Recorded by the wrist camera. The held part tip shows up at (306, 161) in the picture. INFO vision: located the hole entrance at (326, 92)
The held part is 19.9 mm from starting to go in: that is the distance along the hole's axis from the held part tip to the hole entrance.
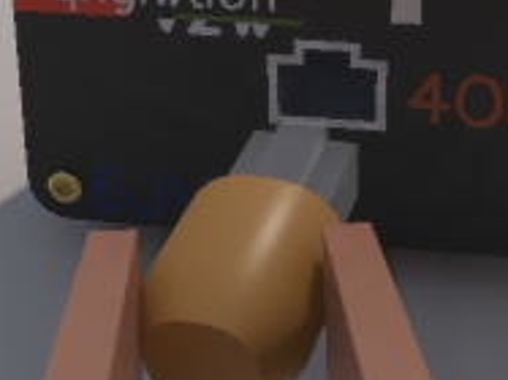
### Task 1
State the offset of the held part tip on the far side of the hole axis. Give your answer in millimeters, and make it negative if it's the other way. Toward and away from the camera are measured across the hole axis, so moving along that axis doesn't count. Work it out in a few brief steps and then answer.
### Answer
Tip at (306, 161), hole at (326, 92)
Gap along the axis ≈ 19.9 mm
Pushed straight in, it lands at (327, 81)
Its miss has a component of 11.2 px to the near side
Scale that way ≈ 7.12 px/mm
Offset = 11.2 / 7.12 = 1.6 mm
Answer: -1.6

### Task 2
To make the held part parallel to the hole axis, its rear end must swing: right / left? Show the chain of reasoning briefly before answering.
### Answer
Tip at (306, 161)
30 mm back along its center line: (222, 324)
If it were straight, that would be at (264, 324)
The difference has a component of 40.6 px left
At about 10.82 px/mm, that's 40.6 / 10.82 = 3.8 mm
Its rear end leans asin(3.8 / 30) = 7° that way, so its tip points right
Answer: Right

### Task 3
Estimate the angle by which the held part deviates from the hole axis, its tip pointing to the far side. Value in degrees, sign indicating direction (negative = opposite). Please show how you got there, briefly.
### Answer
If it were straight, the held part would be seen about 31° from end-on
It's seen about 35° from end-on
Its rear end leans 35 - 31 = 4° to the far side, so its tip points to the near side
Answer: -4
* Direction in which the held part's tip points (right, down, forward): [0.34, -0.37, 0.86]
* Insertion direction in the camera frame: [0.22, -0.36, 0.91]
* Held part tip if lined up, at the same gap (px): (305, 173)
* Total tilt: 8°
